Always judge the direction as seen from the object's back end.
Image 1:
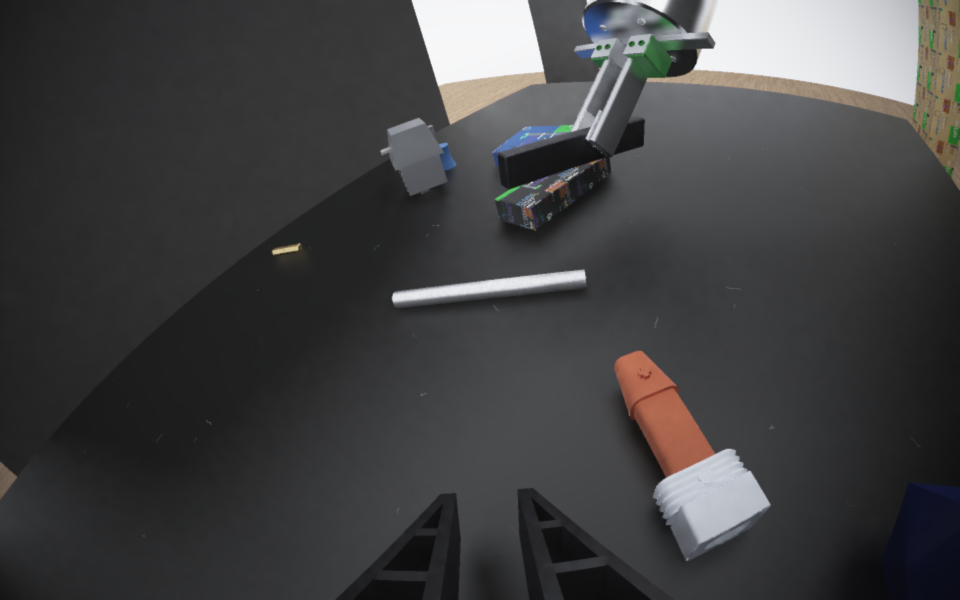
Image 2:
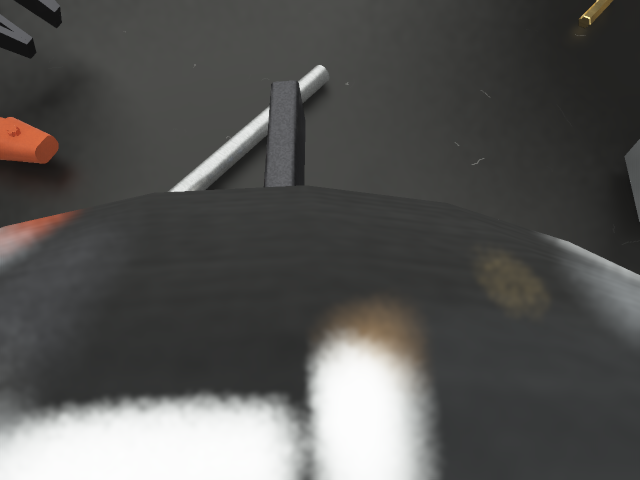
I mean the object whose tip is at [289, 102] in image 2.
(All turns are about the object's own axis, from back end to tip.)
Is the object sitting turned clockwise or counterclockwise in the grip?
counterclockwise
